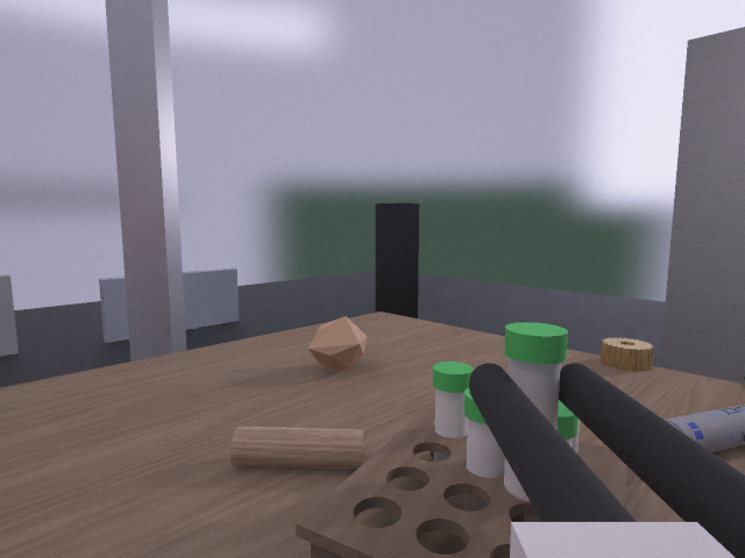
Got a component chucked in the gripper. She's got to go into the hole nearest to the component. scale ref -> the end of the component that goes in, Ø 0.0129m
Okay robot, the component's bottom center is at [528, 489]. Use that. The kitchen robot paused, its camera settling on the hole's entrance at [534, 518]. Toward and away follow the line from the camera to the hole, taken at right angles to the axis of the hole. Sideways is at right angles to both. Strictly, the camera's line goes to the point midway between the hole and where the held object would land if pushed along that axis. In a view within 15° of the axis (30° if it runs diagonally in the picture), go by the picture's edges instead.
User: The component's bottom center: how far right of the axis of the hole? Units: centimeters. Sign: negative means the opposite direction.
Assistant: -0.21
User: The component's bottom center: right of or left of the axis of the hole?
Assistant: Left
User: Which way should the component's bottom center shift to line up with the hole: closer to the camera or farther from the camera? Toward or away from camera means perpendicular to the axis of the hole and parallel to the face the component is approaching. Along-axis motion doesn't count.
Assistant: Farther
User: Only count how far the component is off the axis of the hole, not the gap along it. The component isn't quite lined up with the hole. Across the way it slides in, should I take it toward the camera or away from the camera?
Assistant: away
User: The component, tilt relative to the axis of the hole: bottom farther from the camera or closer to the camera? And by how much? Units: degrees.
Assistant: 0°
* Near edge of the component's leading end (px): [527, 501]
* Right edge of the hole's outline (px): [561, 523]
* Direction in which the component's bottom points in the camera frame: [0.00, 0.99, 0.13]
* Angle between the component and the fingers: 90°
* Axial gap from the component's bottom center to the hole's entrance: 0.88 cm
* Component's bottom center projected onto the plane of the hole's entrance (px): [526, 519]
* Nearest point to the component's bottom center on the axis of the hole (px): [536, 488]
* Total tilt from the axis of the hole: 0°
